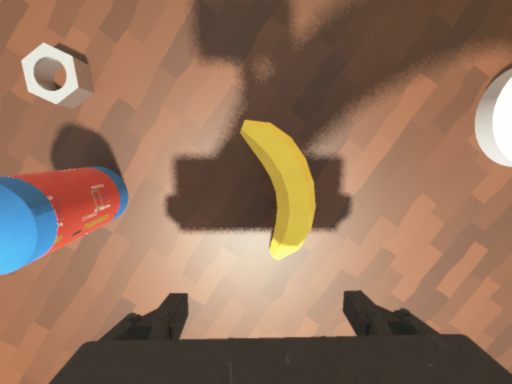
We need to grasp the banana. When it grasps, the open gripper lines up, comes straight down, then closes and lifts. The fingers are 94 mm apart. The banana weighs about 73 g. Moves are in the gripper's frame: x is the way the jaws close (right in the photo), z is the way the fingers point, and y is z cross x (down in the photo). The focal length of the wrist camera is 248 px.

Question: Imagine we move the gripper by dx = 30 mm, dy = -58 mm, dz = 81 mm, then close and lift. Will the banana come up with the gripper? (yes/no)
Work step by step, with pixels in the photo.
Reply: Open fingertips: (241, 187) and (346, 187)
Their height above the table: 8 mm
Way in: clear.
The fingers overlap it by 21 mm from their tips.
Width at the pads: 36 mm
Once gripped, the pads press on it about 5° from head-on.
Weight: about 73 g
Center of mass: (286, 189), 7 mm horizontally from the middle of where it's gripped
The pads can hold that.
Answer: yes

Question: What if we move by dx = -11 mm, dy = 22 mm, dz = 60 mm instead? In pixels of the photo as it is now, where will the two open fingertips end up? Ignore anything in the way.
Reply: (193, 284) and (302, 283)

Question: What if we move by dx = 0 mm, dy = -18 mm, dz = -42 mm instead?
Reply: (162, 324) and (381, 320)
